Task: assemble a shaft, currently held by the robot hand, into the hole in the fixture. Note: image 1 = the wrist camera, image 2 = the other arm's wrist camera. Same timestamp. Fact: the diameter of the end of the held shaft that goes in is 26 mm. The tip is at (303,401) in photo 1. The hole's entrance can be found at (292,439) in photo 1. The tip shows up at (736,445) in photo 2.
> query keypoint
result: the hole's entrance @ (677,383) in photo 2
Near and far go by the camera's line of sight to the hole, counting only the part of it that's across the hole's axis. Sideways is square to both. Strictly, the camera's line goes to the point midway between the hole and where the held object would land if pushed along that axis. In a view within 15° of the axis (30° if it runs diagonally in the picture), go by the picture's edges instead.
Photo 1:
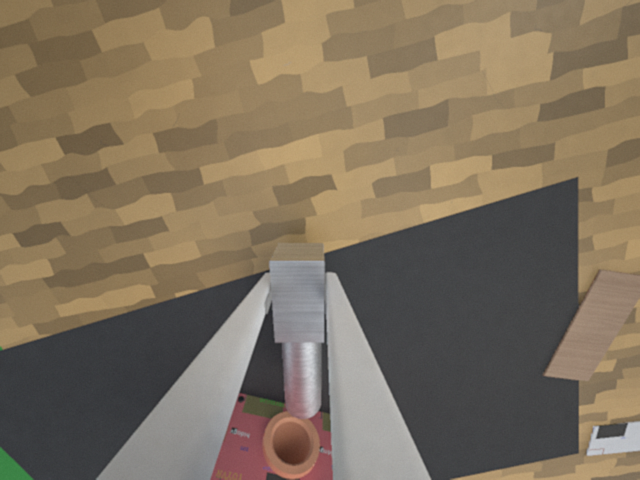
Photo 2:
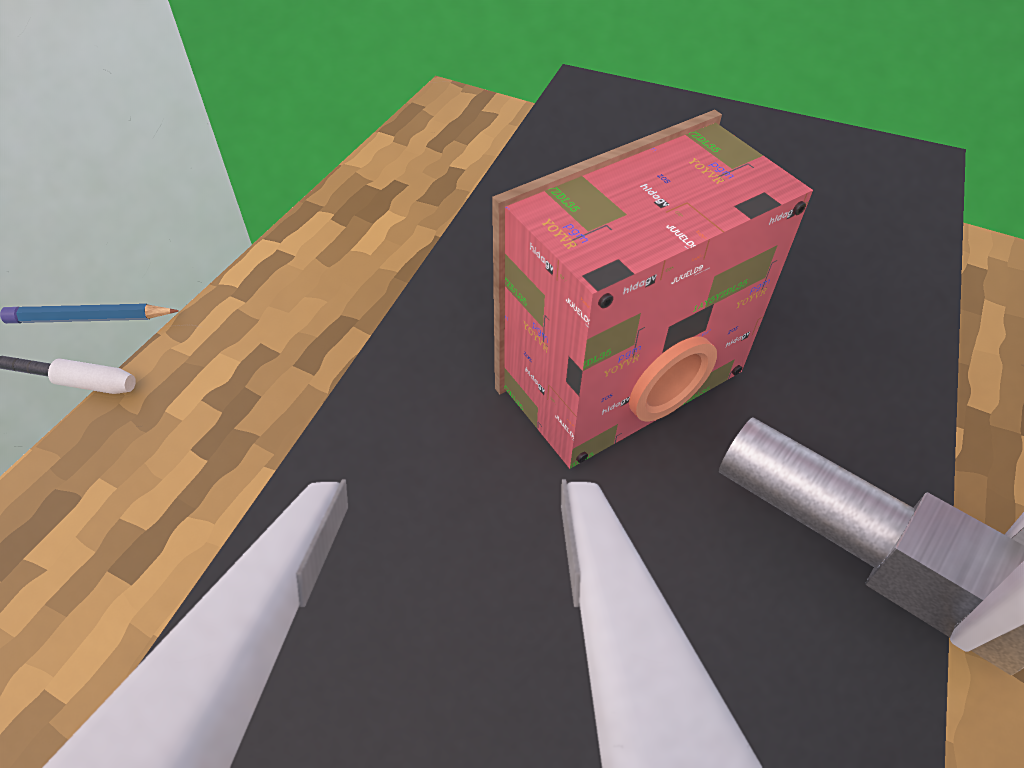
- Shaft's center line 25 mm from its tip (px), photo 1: (302,374)
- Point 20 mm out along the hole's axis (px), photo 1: (299,421)
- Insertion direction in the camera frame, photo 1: [-0.30, 0.91, 0.29]
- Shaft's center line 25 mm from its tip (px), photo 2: (793,479)
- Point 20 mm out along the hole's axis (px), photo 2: (709,416)
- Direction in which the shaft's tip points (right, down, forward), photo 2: [-0.77, -0.49, 0.41]
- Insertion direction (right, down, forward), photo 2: [-0.54, -0.66, 0.52]
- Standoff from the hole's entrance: 35 mm
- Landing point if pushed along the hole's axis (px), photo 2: (678,387)
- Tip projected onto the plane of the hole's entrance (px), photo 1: (290,433)

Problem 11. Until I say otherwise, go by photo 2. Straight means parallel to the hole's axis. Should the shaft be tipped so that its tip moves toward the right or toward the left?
Its tip should move toward the right.

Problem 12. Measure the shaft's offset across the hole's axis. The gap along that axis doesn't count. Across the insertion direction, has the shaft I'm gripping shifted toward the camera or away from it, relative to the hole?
It has shifted away from the camera.

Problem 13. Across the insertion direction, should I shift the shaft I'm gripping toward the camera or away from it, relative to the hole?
I should shift it toward the camera.
